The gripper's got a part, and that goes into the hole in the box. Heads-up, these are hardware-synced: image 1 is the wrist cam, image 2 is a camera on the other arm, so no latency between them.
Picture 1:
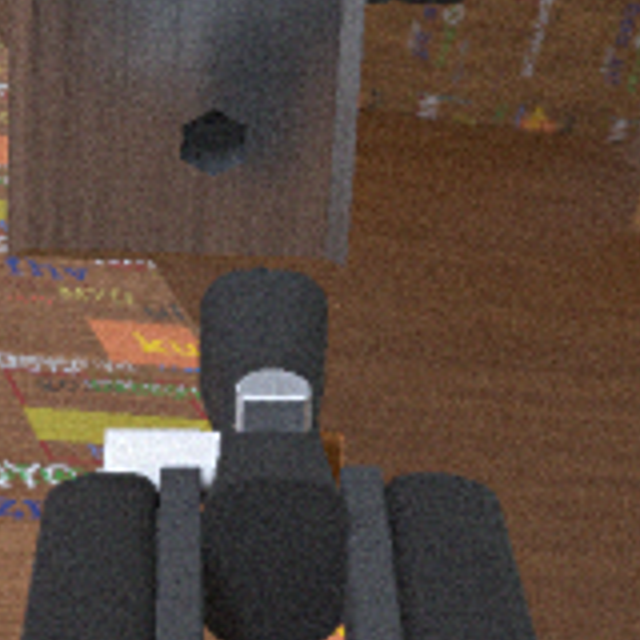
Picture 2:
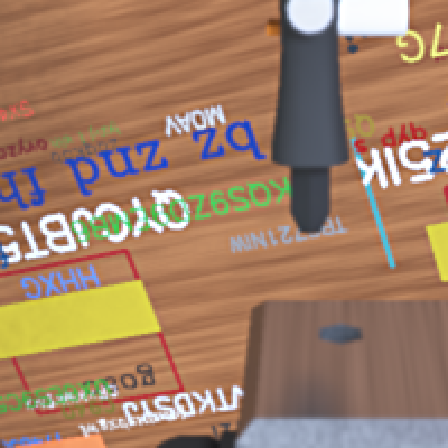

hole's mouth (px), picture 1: (213, 143)
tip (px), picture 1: (259, 281)
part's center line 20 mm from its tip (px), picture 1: (267, 435)
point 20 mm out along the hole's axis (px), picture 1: (216, 275)
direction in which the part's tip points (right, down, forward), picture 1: [0.01, -0.42, 0.91]
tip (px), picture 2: (310, 230)
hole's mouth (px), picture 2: (340, 333)
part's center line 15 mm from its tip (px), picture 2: (309, 97)
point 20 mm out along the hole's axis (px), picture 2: (341, 157)
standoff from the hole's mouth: 9.8 mm
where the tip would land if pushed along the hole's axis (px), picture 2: (310, 311)
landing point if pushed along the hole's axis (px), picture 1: (256, 216)
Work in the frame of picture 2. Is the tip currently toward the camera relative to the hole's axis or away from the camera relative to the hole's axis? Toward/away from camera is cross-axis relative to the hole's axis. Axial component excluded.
away
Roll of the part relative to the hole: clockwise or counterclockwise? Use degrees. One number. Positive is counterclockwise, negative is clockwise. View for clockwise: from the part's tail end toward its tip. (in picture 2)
1
